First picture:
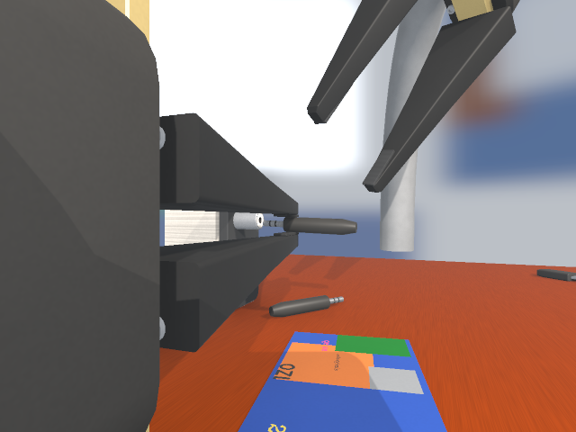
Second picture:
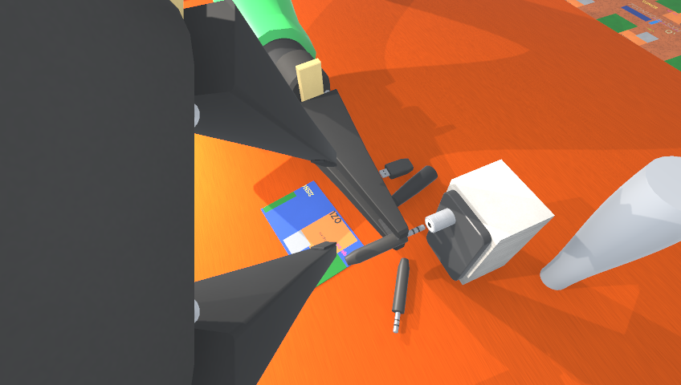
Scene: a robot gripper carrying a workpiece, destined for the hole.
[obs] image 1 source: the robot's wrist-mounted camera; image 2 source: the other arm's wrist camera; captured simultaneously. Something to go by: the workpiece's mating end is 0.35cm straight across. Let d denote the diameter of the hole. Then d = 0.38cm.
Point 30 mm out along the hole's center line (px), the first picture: (308, 220)
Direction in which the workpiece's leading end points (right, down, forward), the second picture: [0.92, -0.38, 0.13]
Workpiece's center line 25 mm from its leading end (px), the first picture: (304, 225)
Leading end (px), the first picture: (263, 223)
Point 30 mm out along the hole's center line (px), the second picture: (386, 243)
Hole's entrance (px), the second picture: (429, 225)
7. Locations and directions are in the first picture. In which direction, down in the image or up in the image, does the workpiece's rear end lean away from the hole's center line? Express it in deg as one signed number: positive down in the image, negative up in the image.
2.3
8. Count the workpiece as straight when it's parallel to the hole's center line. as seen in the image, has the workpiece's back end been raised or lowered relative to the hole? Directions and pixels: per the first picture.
it's been lowered.
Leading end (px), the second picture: (424, 226)
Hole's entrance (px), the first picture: (260, 220)
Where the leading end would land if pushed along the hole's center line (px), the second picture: (428, 225)
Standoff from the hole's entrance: 2.8 mm
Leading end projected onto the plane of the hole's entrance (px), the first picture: (259, 223)
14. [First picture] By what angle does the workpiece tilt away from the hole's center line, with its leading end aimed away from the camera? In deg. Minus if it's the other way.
0.0
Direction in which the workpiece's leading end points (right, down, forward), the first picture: [-0.93, -0.04, 0.36]
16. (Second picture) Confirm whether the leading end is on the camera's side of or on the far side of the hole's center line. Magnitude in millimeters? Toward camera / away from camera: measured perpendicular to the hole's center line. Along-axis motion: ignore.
Far side, 2.0 mm
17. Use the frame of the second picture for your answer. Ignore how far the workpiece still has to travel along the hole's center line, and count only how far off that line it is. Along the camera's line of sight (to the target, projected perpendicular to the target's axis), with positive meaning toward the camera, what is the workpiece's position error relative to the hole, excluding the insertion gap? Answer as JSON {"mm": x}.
{"mm": -2.0}
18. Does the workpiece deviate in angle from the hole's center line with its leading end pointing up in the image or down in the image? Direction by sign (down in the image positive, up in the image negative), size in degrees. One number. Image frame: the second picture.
-0.8
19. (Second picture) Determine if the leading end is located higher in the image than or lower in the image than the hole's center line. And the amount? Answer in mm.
Higher, 0.4 mm
